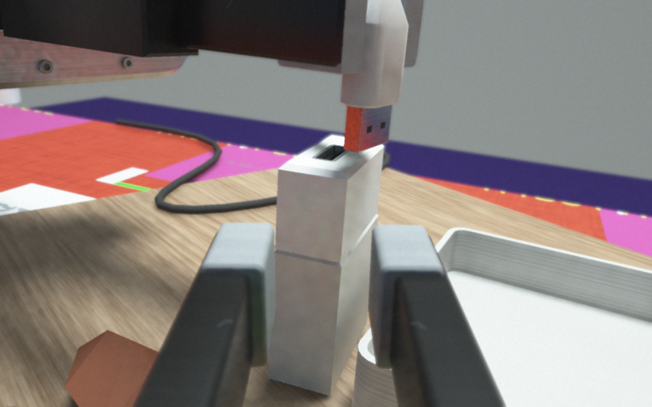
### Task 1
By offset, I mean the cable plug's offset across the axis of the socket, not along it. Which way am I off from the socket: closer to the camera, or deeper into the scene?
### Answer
Closer to the camera.

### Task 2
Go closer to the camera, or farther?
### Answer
Farther.

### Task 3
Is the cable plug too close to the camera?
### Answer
Yes.

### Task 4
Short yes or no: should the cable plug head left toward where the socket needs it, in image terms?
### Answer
Yes
